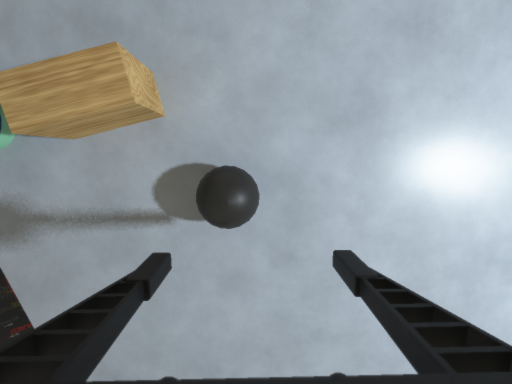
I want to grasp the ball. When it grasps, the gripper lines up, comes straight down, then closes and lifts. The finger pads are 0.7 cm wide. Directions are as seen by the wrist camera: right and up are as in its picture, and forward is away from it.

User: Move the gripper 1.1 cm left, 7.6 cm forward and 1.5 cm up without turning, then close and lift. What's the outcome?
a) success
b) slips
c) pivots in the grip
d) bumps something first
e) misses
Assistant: b
